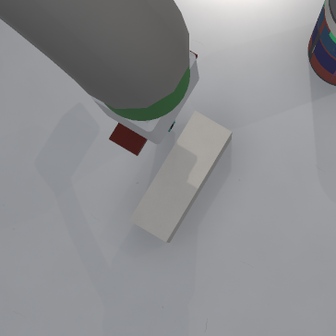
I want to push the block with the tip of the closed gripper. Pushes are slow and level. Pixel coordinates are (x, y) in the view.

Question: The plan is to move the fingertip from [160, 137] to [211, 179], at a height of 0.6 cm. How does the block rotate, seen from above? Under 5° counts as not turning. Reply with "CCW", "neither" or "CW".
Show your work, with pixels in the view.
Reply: In the view, it goes mostly right.
The center of mass is at [182, 178].
The push's line passes above the center of mass.
Pushing right, above the center of mass, turns it clockwise.
Answer: CW
